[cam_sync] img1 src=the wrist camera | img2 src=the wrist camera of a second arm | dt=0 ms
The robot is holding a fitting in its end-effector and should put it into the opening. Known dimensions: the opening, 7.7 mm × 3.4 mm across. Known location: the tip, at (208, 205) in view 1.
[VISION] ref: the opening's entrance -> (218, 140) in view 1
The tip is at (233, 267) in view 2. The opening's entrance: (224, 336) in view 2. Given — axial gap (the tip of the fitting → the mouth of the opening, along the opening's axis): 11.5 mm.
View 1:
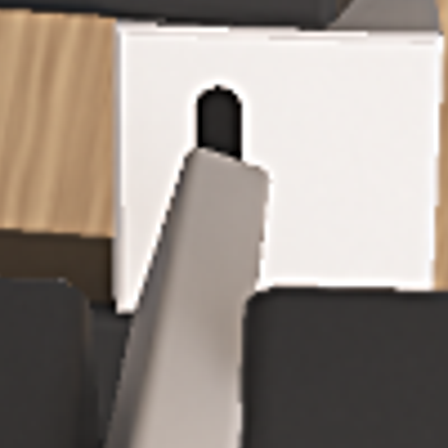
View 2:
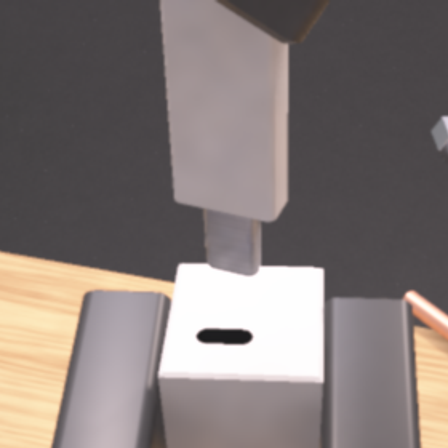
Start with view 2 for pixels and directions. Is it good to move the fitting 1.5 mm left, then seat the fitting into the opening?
Not yet. Roll the fitting 17 deg counterclockwise, as seen from its rear end. Then make that move, and push it straight in.
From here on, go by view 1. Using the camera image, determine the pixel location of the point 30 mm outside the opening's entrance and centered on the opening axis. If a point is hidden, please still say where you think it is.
(197, 265)
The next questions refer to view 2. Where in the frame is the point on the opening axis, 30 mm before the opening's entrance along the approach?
(215, 129)
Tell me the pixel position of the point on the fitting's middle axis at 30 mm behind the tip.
(225, 25)
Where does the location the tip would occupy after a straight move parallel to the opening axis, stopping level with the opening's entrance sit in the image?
(235, 337)
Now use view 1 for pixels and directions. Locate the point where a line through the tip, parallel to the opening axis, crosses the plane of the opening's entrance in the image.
(216, 161)
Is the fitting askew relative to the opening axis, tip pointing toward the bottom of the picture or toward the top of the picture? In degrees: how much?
0 deg
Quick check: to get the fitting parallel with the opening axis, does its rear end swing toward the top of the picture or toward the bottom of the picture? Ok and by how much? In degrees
0 deg
